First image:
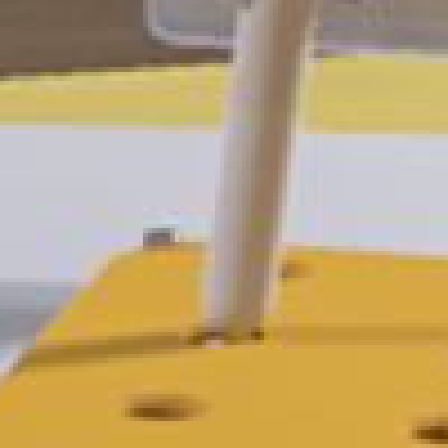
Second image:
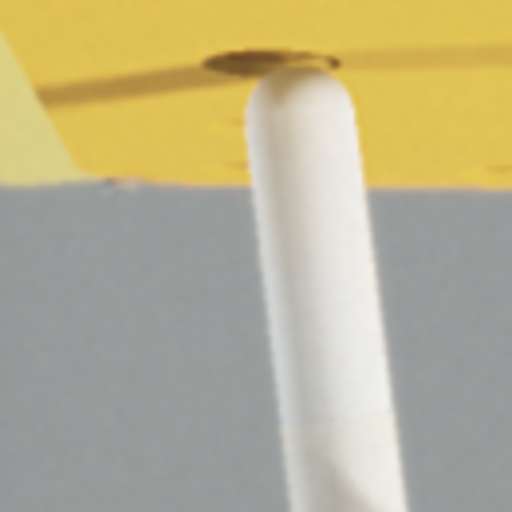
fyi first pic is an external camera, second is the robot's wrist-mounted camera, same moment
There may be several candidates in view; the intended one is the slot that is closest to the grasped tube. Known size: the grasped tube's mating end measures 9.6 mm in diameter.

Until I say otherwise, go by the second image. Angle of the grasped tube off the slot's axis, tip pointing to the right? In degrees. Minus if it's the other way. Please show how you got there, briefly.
Tip at (293,66)
30 mm back along its center line: (335,407)
If it were straight, that would be at (292,410)
The difference has a component of 43.1 px to the right
At about 11.59 px/mm, that's 43.1 / 11.59 = 3.7 mm
Its tail end leans asin(3.7 / 30) = 7° that way, so its tip points to the left
Answer: -7

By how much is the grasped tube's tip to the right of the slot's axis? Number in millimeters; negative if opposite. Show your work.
Tip at (293,66), slot at (271,64)
Gap along the axis ≈ 0.3 mm
Pushed straight in, it lands at (293,63)
Its miss has a component of 21.8 px to the right
Scale that way ≈ 11.4 px/mm
Offset = 21.8 / 11.4 = 1.9 mm
Answer: 1.9

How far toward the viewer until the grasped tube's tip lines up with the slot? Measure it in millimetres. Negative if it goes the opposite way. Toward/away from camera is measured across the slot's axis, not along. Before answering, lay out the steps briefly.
The second image: tip at (293,66), slot at (271,64)
The first image: tip at (233,332), slot at (218,334)
Let g be the gap along the axis, d the offset away from the second image's camera, and s the offset to the right in the second image
s ≈ 1.9 mm
In the second image it looks 0.2 mm out along the axis: 0.98 g + 0.2 d = 0.2
In the first image it looks 0.3 mm out along the axis: 0.96 g - 0.26 d - 0.03 s = 0.3
Solving: g = 0.3 mm, d = -0.4 mm
Answer: -0.4
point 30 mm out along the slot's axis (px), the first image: (220,109)
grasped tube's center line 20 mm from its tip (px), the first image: (253,185)
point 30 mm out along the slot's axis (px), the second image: (270,406)
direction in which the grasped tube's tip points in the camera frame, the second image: [-0.12, -0.99, 0.08]
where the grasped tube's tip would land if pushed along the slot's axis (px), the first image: (233,334)
